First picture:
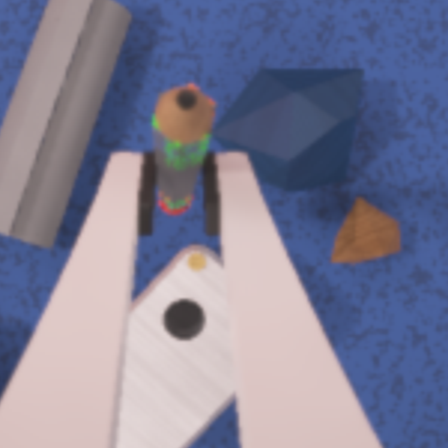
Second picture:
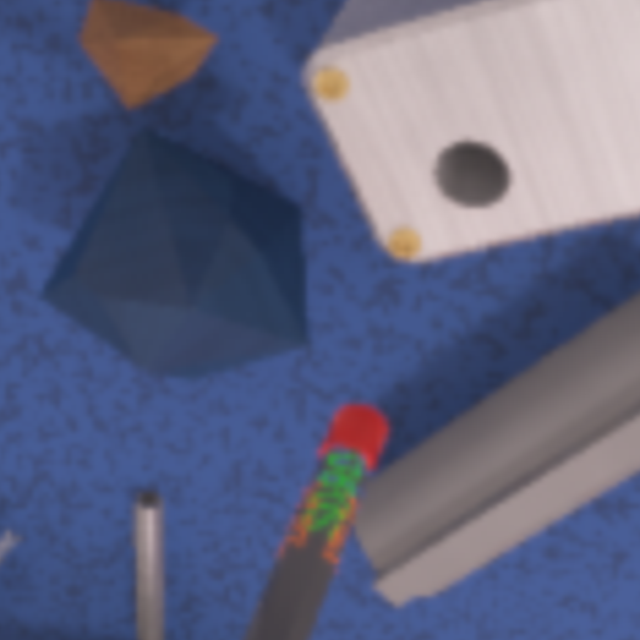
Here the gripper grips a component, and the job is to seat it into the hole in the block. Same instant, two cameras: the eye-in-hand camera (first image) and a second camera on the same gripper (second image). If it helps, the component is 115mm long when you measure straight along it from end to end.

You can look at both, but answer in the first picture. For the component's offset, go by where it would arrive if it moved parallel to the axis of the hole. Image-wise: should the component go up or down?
Down
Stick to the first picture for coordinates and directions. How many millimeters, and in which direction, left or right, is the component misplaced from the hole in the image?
2.5 mm, left
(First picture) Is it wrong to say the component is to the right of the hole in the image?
Yes
